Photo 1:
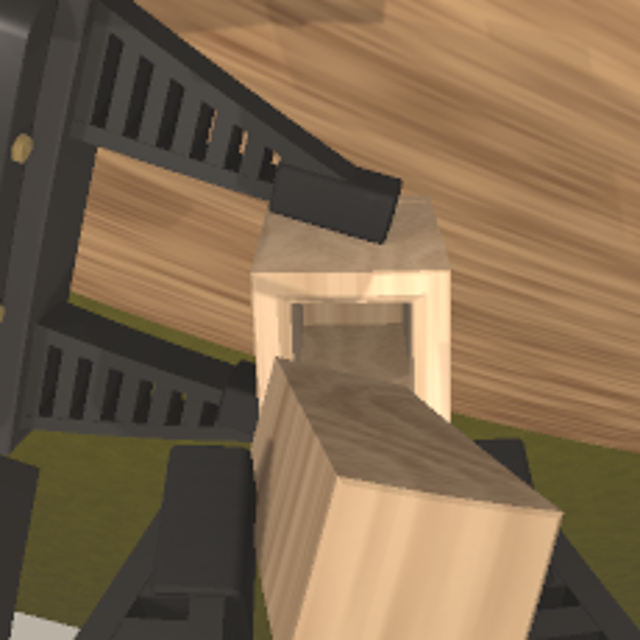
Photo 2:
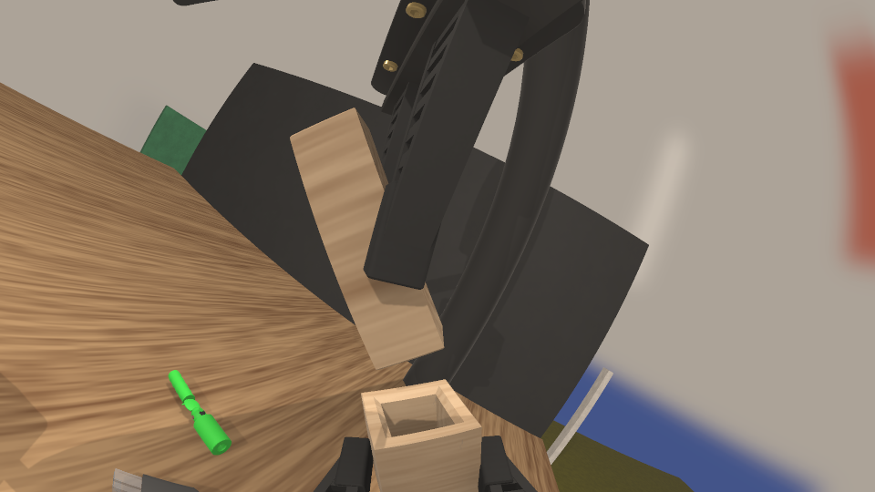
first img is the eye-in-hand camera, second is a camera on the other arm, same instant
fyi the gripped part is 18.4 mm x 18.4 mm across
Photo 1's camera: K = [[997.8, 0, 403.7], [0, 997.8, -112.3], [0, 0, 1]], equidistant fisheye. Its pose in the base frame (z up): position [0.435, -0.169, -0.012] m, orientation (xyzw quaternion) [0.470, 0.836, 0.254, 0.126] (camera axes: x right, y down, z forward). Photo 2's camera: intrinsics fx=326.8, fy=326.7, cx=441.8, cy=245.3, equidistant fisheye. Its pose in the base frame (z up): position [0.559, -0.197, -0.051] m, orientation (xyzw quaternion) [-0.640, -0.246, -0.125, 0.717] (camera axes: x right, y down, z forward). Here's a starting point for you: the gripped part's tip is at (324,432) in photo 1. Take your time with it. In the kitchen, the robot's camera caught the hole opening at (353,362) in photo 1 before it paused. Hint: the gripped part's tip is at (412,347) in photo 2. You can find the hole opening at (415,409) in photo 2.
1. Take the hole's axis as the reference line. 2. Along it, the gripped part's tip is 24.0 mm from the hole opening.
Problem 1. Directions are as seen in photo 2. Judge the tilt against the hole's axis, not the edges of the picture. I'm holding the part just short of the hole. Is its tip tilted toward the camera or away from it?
Toward the camera.
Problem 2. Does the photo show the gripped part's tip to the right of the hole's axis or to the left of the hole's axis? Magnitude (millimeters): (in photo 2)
Right, 0.4 mm
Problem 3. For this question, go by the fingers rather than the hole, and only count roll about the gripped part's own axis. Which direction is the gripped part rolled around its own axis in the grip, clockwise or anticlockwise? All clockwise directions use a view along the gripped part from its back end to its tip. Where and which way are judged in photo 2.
Clockwise
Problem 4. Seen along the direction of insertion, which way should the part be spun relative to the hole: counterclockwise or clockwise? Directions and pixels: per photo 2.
It should be spun counterclockwise.
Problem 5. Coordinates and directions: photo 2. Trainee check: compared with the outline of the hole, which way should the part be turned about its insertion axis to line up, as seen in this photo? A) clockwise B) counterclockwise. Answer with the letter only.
B
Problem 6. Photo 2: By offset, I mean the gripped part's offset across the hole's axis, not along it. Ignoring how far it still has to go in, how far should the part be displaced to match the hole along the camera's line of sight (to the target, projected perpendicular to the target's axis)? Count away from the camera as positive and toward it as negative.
+4.3 mm
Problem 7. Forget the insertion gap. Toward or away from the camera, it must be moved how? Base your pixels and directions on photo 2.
Away from the camera
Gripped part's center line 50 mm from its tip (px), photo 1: (392,549)
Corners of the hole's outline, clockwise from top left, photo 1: (289,308), (414,305), (415,411), (295,414)
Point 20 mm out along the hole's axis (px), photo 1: (355,421)
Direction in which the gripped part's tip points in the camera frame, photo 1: [-0.20, 0.31, 0.93]
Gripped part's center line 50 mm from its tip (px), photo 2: (346,175)
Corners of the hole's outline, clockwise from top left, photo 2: (379,398), (435,389), (455,419), (391,432)
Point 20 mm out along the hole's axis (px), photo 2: (411,354)
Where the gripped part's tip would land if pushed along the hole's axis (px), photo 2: (417,417)
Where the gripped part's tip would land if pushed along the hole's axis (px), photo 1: (326,359)
